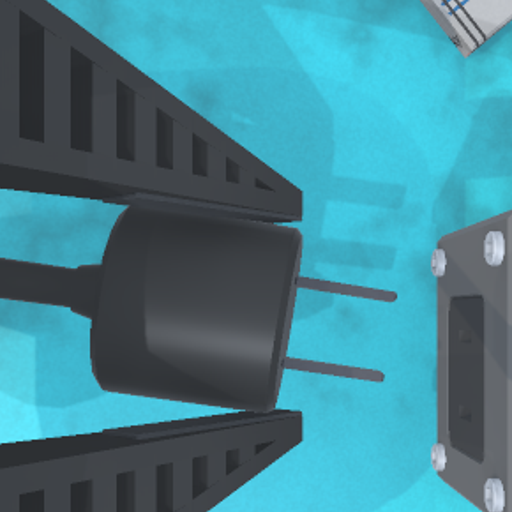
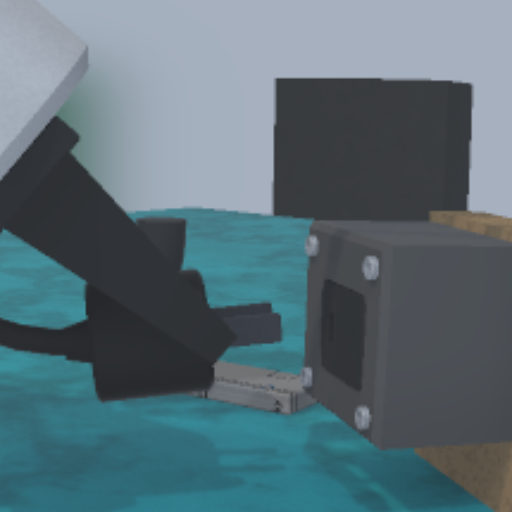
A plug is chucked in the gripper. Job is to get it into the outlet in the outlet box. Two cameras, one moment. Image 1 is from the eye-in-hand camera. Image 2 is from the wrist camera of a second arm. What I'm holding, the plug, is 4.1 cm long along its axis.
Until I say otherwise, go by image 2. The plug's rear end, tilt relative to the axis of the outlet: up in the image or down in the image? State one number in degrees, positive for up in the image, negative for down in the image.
-4
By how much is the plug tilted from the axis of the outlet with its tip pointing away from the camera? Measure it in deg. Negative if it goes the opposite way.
-10
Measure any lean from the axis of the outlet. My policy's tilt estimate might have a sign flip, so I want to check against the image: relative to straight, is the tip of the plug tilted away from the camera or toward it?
The tip is tilted toward the camera.
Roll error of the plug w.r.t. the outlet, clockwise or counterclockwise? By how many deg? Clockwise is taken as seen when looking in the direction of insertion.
0 degrees
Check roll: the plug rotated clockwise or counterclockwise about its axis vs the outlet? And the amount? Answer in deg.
0 degrees
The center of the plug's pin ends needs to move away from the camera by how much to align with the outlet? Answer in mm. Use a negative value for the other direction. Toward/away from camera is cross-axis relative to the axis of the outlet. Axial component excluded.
-5.9
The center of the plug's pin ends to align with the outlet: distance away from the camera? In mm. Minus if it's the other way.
-5.9
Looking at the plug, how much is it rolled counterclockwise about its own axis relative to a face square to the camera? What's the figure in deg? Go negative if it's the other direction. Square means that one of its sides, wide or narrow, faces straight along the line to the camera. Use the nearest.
-13
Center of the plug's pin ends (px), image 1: (389, 337)
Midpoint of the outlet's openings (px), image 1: (464, 374)
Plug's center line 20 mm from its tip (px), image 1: (261, 317)
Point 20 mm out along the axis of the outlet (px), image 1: (344, 377)
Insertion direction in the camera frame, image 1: [0.97, 0.00, 0.26]
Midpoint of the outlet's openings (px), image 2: (341, 333)
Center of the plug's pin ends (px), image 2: (276, 321)
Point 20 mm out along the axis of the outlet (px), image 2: (254, 335)
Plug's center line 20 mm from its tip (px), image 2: (187, 330)
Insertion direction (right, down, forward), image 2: [0.98, -0.05, 0.18]
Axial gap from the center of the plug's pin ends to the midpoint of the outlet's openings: 13.1 mm
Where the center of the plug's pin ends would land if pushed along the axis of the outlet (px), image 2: (331, 320)
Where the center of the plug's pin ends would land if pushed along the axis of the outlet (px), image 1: (468, 336)
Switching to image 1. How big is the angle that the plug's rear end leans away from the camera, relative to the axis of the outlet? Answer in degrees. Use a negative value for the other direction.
6
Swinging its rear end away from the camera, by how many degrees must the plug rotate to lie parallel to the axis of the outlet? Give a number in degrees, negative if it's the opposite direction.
-6
